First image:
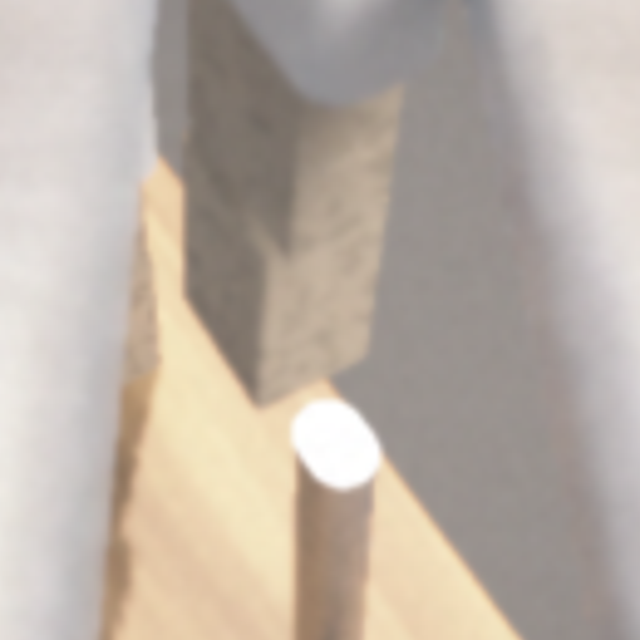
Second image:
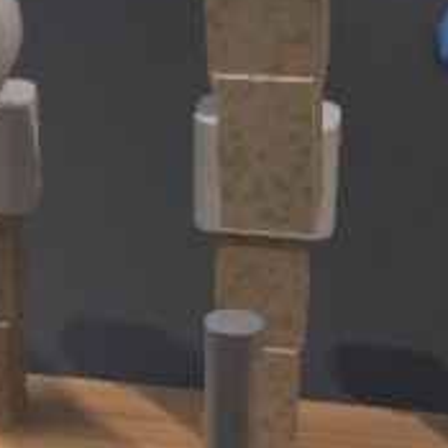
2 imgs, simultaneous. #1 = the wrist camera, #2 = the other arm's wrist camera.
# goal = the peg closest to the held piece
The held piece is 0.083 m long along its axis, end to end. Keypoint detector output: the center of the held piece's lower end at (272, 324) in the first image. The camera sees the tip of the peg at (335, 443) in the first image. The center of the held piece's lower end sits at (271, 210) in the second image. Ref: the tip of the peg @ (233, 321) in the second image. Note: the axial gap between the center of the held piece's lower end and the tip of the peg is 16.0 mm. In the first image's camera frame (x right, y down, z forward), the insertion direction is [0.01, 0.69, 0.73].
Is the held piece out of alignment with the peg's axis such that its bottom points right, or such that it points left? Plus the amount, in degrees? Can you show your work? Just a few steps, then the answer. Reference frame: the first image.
Bottom at (272, 324)
30 mm back along its center line: (288, 100)
If it were straight, that would be at (271, 92)
The difference has a component of 16.9 px right
At about 14.49 px/mm, that's 16.9 / 14.49 = 1.2 mm
Its rear end leans asin(1.2 / 30) = 2° that way, so its bottom points left
=> 2 deg left

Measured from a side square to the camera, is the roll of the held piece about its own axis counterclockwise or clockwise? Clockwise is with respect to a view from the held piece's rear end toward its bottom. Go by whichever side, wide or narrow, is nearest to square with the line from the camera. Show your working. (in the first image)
Across its bottom, its midline runs from (216, 353) to (327, 295)
Square to the camera, that would run from (207, 319) to (337, 329)
So it's rolled about 35° counterclockwise
=> Counterclockwise

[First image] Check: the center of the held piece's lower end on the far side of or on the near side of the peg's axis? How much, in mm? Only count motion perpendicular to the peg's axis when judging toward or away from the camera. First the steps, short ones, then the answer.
The first image: bottom at (272, 324), peg at (335, 443)
The second image: bottom at (271, 210), peg at (233, 321)
Let g be the gap along the axis, d the offset away from the first image's camera, and s the offset to the right in the first image
s ≈ -5.4 mm
In the first image it looks 8.9 mm out along the axis: 0.47 g + 0.88 d + 0.03 s = 8.9
In the second image it looks 14.9 mm out along the axis: 0.82 g - 0.37 d - 0.43 s = 14.9
Solving: g = 16.1 mm, d = 1.7 mm
=> 1.7 mm to the far side

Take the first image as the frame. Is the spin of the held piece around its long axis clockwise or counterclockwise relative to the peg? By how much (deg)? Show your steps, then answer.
Across its bottom, its midline runs from (216, 353) to (327, 295)
Matched to the peg, that would run from (217, 354) to (326, 294)
So it's rolled about 2° clockwise
=> 2 deg clockwise

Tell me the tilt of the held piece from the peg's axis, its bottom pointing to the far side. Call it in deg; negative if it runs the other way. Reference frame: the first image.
1

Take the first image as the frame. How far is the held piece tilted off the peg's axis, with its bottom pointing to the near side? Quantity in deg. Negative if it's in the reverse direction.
-1

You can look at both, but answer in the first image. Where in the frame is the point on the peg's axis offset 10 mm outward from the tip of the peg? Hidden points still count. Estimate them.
(338, 382)

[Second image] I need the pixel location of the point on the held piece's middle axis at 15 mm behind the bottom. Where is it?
(269, 111)

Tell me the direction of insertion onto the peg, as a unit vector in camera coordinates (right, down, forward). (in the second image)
[0.00, 0.87, 0.49]

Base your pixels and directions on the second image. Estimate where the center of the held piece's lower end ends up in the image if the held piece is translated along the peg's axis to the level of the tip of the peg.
(268, 310)

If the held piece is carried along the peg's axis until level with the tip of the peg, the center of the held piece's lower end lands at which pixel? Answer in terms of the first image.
(273, 424)
